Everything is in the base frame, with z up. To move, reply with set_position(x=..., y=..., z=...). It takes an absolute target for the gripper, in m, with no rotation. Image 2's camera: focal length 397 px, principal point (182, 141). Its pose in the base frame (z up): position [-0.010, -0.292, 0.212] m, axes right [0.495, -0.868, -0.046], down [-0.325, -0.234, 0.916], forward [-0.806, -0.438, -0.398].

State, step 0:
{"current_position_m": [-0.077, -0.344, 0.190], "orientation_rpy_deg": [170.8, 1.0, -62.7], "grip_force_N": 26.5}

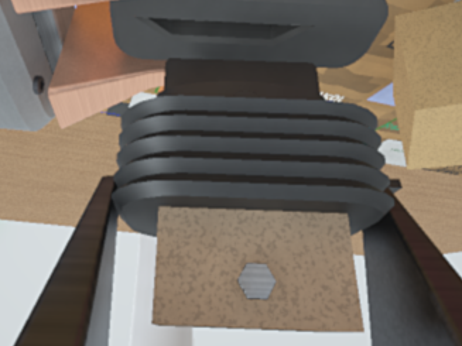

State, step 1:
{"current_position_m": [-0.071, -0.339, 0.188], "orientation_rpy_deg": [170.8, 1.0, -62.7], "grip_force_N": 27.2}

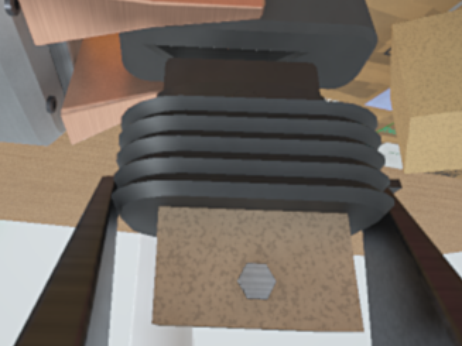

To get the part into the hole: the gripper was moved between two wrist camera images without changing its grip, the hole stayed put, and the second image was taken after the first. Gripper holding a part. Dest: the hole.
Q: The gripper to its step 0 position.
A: set_position(x=-0.077, y=-0.344, z=0.190)
